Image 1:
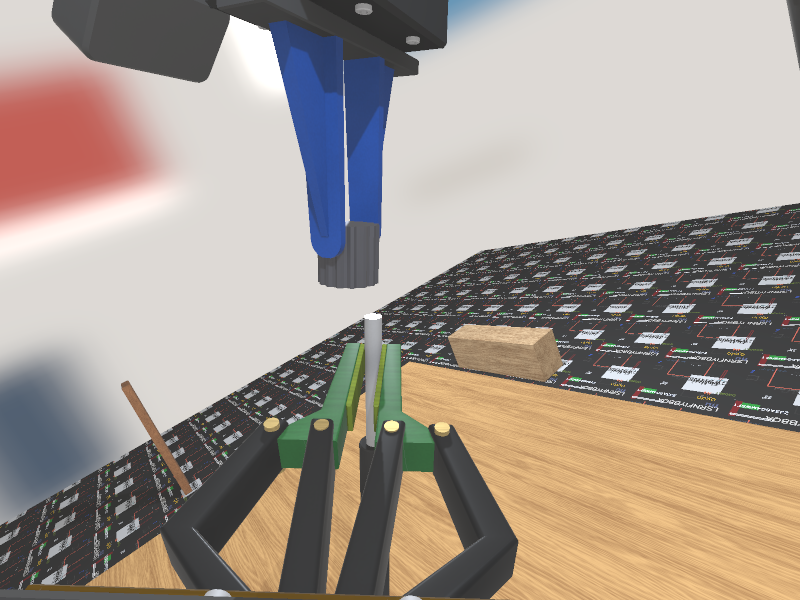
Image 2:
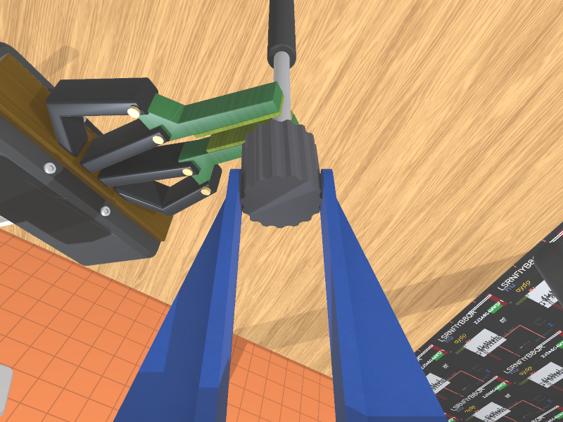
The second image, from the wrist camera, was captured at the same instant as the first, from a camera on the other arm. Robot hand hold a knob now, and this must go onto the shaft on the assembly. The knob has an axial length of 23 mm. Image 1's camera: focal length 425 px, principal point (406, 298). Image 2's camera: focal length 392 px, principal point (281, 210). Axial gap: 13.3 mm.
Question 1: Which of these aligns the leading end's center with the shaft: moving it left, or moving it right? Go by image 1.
right
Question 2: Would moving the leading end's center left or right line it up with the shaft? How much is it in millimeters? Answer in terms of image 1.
right, 9.5 mm
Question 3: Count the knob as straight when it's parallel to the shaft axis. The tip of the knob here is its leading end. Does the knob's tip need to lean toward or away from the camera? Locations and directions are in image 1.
It needs to lean away from the camera.
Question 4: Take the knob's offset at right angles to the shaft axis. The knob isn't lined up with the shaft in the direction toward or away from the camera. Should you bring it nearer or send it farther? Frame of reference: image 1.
Nearer
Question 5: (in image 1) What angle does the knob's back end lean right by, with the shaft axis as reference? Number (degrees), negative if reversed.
1
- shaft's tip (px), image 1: (373, 316)
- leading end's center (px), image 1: (348, 281)
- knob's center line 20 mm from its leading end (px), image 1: (348, 231)
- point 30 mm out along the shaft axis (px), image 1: (372, 242)
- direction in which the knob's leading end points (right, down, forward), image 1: [-0.04, 0.96, 0.26]
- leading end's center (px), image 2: (279, 148)
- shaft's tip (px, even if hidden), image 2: (281, 145)
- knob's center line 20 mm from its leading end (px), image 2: (281, 195)
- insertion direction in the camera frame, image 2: [0.00, -0.78, 0.62]
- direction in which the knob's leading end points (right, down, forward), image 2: [-0.04, -0.79, 0.62]
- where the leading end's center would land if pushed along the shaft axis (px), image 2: (279, 122)
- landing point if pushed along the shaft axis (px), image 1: (349, 313)
